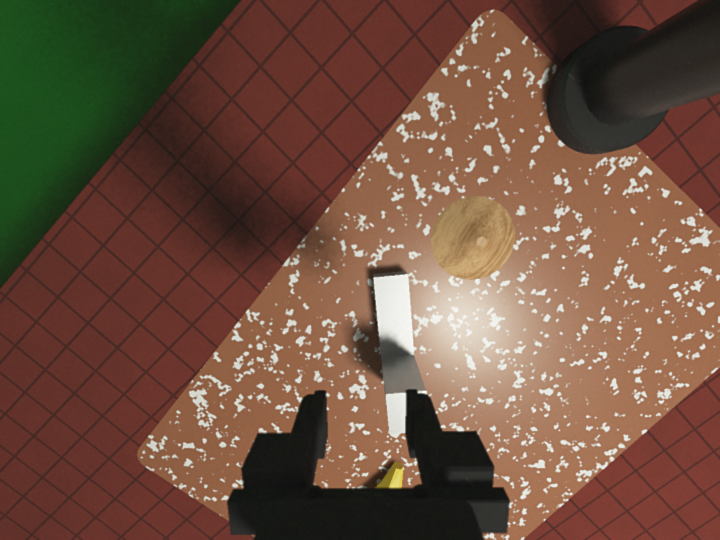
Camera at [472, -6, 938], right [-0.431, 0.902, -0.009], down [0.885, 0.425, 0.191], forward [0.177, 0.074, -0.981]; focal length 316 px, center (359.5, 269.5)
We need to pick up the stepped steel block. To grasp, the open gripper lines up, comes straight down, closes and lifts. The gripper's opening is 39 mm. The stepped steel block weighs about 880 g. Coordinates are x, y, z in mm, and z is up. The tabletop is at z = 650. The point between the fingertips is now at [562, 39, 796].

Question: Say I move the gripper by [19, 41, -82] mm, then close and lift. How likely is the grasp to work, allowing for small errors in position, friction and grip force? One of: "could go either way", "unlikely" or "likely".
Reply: likely

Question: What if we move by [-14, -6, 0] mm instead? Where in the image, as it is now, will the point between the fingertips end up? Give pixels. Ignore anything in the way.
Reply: [367, 383]

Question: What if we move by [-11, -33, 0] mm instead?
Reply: [314, 367]

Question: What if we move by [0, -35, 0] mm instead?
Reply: [302, 384]

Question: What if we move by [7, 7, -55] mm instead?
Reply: [370, 374]
